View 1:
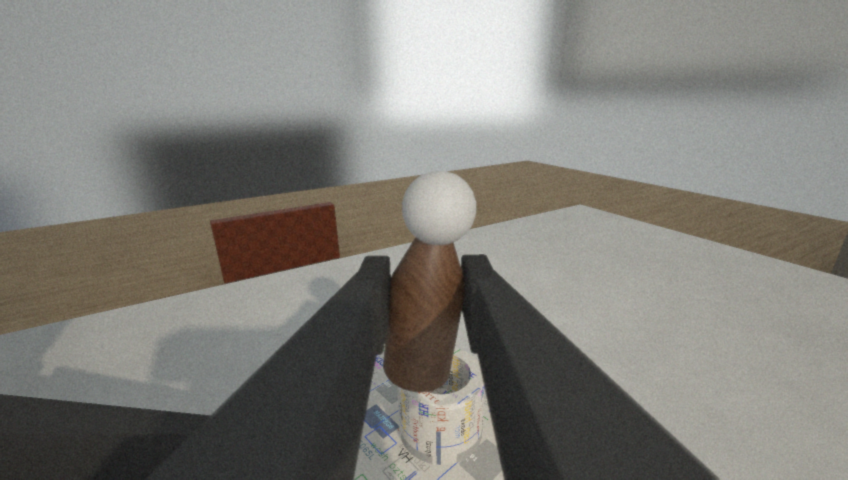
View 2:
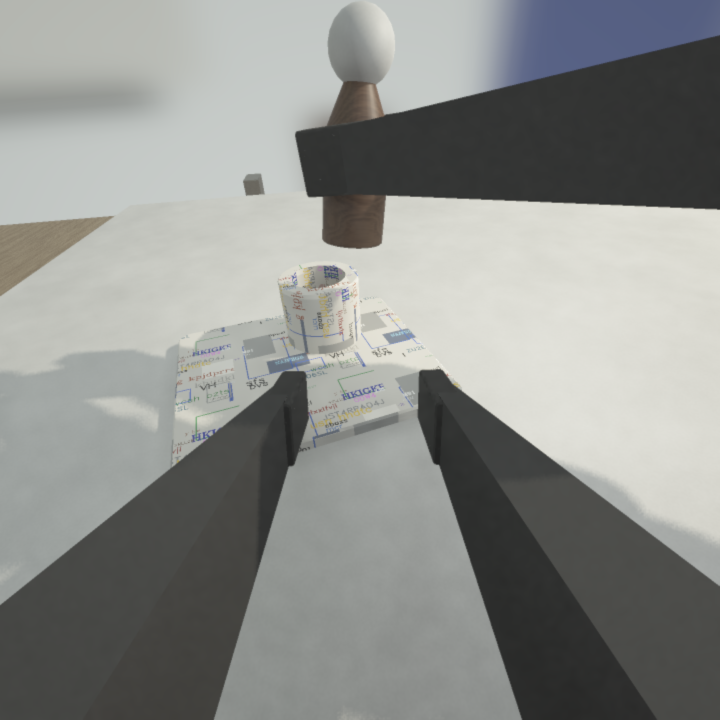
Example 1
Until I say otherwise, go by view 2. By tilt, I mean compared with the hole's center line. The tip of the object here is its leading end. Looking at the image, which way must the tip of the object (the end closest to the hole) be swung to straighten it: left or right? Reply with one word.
right
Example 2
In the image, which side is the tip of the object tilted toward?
Left
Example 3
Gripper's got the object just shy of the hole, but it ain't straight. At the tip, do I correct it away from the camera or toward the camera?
Away
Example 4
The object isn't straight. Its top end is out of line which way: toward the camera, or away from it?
away
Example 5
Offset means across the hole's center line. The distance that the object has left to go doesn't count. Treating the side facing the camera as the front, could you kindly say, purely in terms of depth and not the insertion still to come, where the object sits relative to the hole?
In front of it
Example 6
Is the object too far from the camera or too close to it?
Too close to the camera, by 19.3 mm.
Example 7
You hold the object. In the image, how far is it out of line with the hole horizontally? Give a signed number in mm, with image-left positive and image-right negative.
-16.4 mm
